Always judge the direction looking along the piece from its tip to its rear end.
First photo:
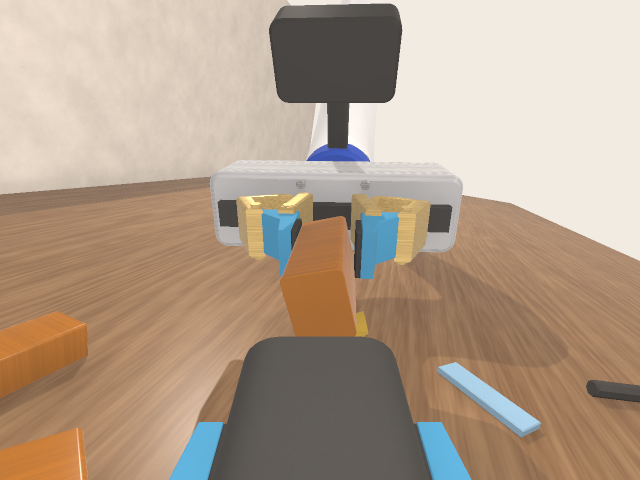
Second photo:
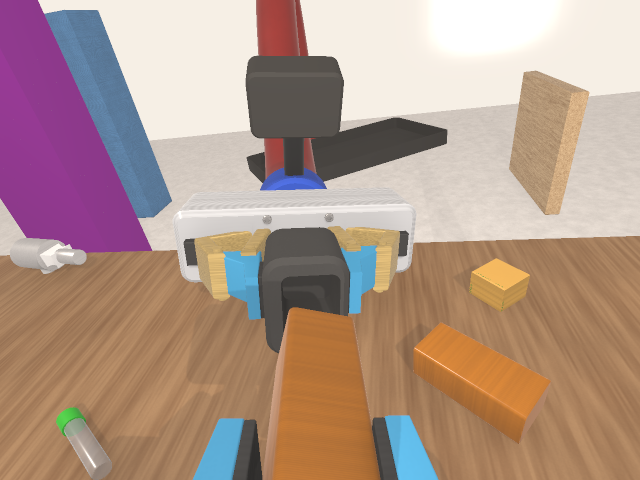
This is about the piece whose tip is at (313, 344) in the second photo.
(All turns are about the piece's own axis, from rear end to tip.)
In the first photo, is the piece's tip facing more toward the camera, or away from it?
Toward
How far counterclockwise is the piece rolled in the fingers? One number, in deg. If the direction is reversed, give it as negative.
13
